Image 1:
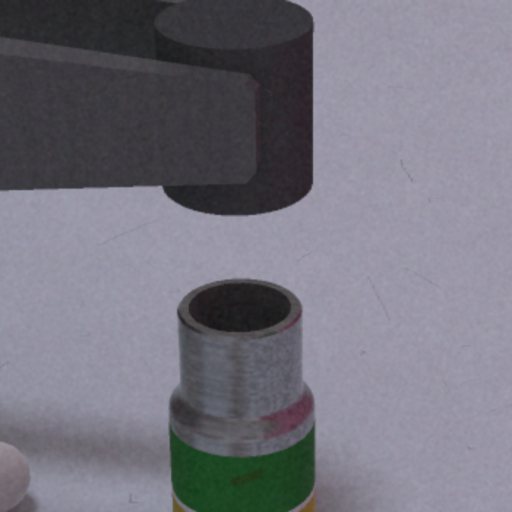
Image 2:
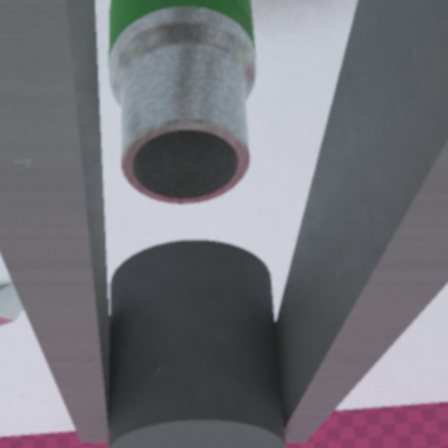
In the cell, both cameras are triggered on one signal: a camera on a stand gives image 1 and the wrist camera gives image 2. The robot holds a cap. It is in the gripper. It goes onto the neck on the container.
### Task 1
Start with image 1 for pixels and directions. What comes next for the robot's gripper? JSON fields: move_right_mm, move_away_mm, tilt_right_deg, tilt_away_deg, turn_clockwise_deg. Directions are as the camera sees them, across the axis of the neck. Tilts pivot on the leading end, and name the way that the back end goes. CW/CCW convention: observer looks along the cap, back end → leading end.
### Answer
{"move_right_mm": -0.1, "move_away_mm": -0.2, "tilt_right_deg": 0, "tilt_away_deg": 0, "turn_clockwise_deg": 0}
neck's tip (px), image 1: (239,306)
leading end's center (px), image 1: (237,183)
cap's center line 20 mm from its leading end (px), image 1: (235,77)
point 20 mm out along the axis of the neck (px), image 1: (237,209)
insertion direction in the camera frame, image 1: [0.00, 0.84, 0.54]
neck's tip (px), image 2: (185,166)
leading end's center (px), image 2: (190,284)
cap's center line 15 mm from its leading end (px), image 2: (193,364)
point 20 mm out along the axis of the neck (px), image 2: (188,259)
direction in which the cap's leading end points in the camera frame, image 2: [0.00, -0.90, 0.44]
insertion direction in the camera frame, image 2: [0.00, -0.90, 0.43]
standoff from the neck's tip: 25.1 mm
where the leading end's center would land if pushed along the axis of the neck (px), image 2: (186,166)
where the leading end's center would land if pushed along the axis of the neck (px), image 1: (240,306)
